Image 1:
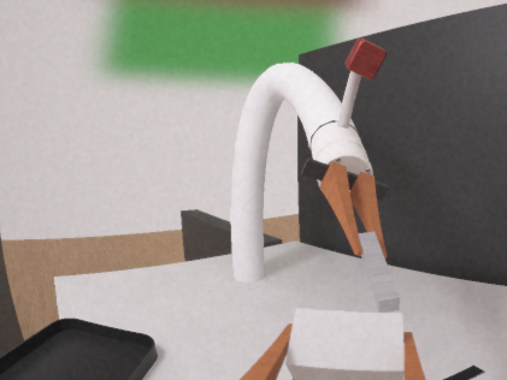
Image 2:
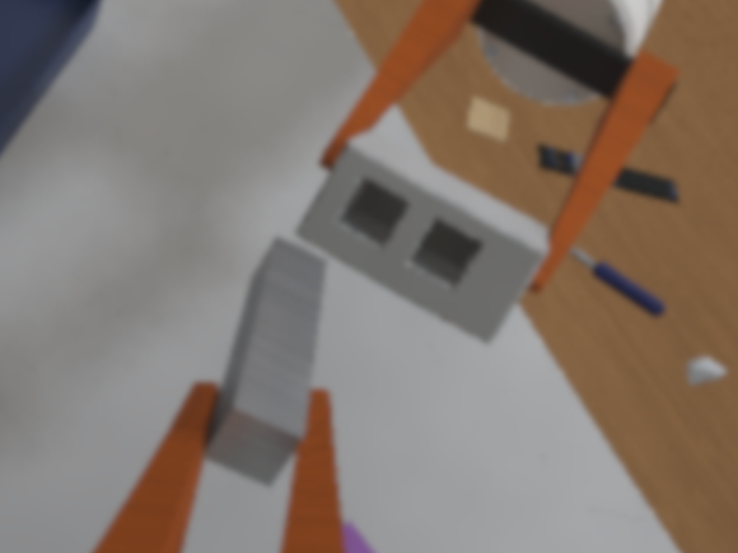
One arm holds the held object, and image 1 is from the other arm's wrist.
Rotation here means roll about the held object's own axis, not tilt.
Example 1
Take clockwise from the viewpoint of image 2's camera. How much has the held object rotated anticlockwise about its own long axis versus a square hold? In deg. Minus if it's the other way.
-27
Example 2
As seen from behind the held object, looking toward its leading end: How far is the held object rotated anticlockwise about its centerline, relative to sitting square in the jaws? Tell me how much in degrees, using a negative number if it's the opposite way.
-27
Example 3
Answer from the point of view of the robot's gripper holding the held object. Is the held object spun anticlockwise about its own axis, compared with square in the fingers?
No
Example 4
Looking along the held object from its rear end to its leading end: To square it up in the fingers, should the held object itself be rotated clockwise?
No
